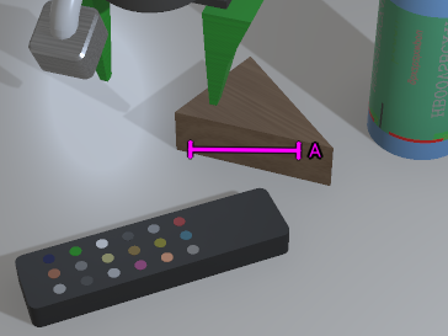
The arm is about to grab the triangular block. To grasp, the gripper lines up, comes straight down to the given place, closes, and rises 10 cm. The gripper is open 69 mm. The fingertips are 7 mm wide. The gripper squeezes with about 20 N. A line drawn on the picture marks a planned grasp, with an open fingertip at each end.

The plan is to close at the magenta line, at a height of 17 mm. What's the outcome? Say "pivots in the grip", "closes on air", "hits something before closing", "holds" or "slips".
hits something before closing
